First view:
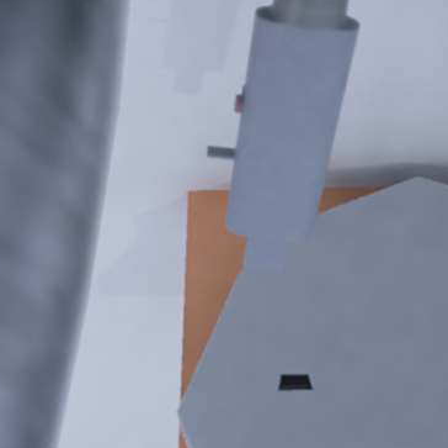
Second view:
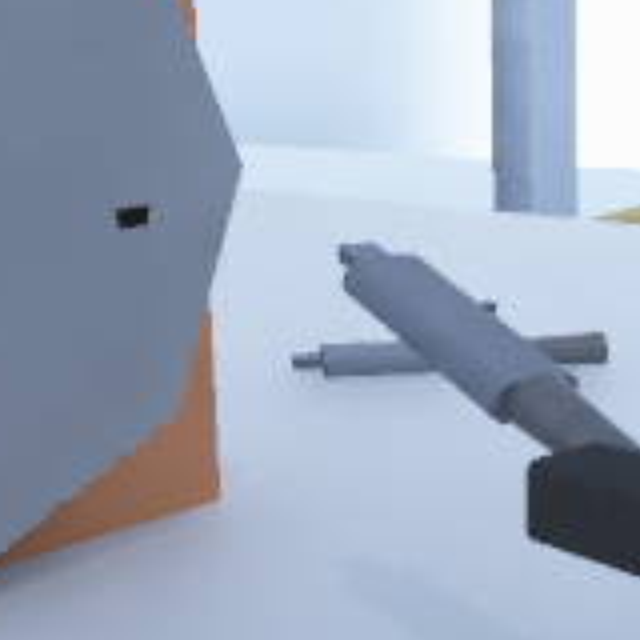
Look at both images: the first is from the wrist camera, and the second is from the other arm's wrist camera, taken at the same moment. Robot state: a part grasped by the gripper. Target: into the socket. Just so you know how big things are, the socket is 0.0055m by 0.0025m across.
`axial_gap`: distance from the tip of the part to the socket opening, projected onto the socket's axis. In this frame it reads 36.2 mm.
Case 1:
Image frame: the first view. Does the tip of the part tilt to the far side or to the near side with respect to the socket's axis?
Near side

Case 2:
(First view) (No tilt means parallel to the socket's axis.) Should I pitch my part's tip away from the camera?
Yes.

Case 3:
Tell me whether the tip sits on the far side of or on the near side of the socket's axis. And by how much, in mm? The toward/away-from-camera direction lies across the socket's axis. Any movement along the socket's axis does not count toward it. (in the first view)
0.6 mm to the far side

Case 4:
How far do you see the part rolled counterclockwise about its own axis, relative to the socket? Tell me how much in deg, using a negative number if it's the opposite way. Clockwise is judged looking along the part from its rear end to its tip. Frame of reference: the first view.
-3

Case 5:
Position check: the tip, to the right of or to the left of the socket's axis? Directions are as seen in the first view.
Left

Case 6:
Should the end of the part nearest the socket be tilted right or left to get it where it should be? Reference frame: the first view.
right
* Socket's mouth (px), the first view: (295, 382)
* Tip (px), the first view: (261, 263)
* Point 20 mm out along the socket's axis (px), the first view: (301, 328)
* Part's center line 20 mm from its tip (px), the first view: (287, 125)
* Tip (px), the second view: (353, 251)
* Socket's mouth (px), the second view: (132, 217)
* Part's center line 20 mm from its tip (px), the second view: (458, 336)
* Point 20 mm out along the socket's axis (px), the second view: (226, 233)
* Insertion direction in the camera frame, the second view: [-0.56, -0.11, 0.82]
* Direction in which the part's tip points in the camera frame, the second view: [-0.43, -0.44, 0.79]
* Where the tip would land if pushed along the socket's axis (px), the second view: (168, 220)
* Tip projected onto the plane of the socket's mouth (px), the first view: (259, 375)
